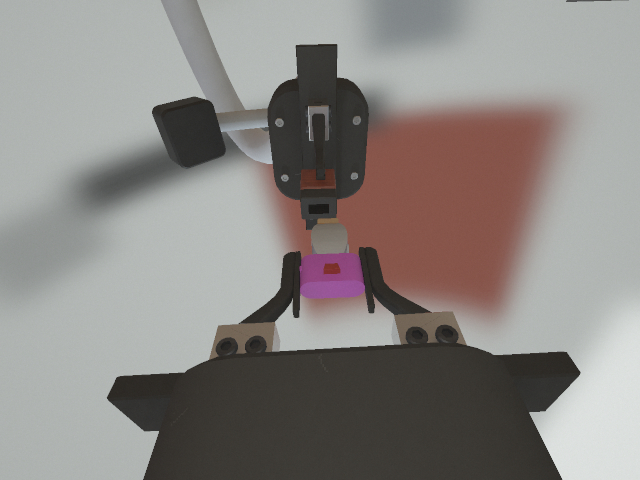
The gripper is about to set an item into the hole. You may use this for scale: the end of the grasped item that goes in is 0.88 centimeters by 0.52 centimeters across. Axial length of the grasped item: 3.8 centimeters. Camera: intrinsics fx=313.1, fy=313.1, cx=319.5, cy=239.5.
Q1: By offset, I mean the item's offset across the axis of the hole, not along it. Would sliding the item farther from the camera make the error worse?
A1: Yes
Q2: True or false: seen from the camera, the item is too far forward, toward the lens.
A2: False
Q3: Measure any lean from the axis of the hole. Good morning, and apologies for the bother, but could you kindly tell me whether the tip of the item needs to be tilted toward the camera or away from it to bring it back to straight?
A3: Toward
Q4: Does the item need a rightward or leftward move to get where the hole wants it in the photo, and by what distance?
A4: Leftward, 3.6 mm
